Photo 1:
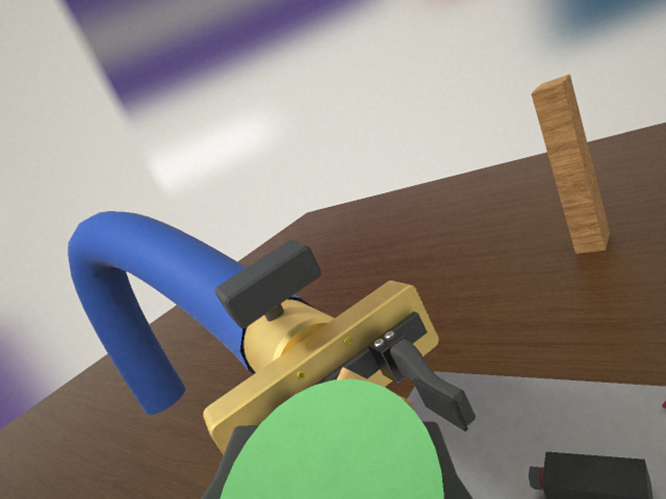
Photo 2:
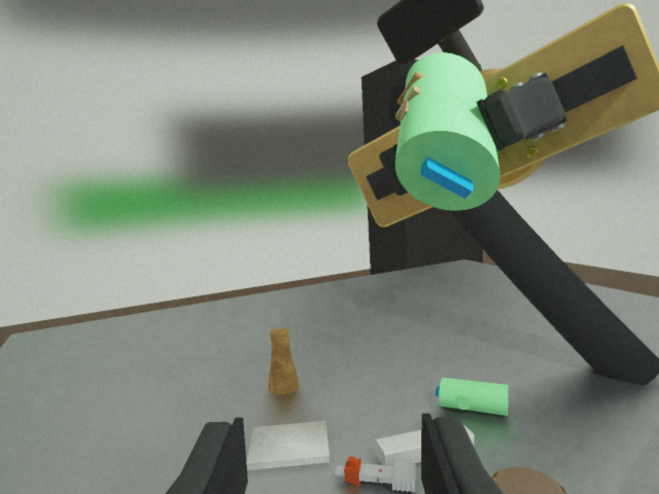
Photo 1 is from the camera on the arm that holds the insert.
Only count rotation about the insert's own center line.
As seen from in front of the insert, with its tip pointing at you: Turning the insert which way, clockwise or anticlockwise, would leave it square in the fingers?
Clockwise
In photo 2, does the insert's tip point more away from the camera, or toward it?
Toward
